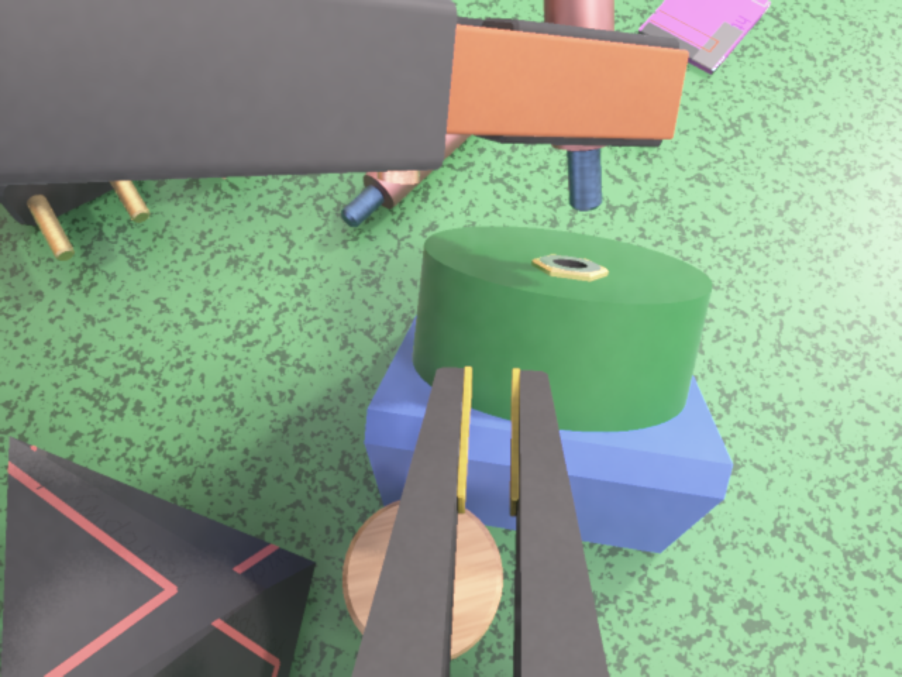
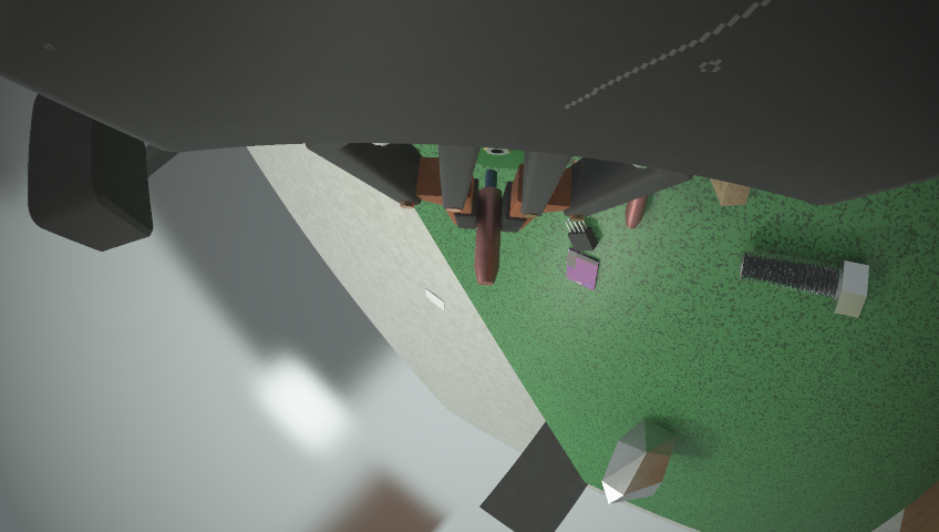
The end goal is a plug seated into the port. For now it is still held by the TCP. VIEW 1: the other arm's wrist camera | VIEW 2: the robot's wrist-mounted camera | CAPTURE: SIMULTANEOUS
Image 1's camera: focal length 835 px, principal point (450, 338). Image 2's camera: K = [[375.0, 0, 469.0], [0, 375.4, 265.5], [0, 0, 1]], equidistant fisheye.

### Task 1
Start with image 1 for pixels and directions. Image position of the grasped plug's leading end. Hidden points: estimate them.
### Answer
(585, 207)

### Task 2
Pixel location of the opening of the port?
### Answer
(570, 263)

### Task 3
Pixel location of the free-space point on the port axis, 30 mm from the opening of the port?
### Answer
(599, 83)

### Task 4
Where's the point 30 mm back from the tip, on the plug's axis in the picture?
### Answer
(579, 16)

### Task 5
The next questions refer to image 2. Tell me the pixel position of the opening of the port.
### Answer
(497, 151)

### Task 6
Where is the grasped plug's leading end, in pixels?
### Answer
(491, 171)

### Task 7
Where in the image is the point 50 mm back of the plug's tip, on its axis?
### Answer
(486, 276)

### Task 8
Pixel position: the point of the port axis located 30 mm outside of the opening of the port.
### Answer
(493, 213)

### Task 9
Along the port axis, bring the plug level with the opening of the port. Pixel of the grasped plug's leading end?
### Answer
(492, 150)

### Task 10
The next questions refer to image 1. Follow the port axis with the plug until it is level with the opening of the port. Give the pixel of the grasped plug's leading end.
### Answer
(575, 267)

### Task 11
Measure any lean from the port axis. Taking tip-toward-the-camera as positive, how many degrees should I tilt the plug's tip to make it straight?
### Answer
9 degrees

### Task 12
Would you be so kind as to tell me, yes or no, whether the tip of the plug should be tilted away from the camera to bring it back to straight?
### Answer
No

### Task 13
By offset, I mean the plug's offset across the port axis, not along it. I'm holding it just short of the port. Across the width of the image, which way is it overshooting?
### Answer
To the right.

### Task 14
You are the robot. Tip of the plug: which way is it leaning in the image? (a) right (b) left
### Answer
a

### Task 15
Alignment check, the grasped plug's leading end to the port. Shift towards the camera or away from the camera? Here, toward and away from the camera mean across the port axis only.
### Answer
away
